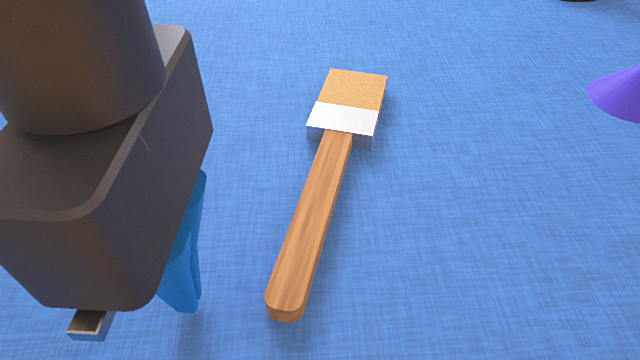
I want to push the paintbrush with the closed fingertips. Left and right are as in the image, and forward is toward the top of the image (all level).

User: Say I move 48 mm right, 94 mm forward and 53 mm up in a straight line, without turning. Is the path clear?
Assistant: Yes
